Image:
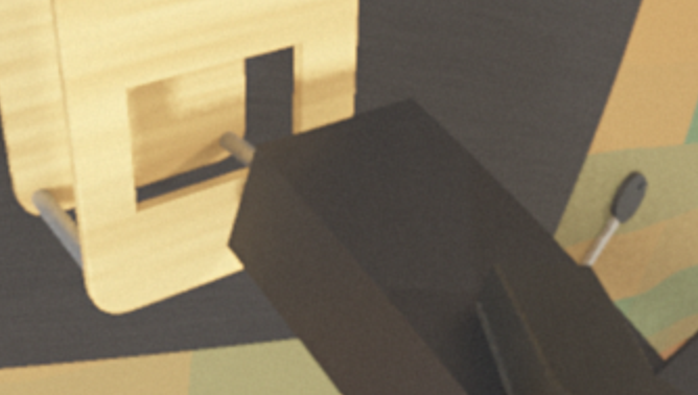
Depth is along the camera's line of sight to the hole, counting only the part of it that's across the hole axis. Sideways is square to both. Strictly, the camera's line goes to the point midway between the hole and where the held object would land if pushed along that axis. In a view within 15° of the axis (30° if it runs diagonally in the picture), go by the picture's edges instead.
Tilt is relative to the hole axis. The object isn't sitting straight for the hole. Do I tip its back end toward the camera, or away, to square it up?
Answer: Toward
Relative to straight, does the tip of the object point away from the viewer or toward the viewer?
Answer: toward
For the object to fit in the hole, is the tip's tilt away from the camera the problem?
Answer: No
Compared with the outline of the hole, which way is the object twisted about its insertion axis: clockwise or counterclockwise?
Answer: It's twisted clockwise.
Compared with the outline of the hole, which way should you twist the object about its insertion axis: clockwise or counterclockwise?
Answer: Twist it counterclockwise.
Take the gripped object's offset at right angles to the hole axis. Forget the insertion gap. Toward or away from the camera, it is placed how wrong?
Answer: Too far away from the camera
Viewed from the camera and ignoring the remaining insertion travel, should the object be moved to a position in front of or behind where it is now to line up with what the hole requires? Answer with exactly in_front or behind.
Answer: in_front
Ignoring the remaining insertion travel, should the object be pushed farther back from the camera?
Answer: No.
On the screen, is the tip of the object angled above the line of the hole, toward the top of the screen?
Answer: Yes
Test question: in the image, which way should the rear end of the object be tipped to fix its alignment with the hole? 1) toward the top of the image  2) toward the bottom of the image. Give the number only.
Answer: 1
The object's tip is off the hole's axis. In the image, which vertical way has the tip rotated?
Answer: Up
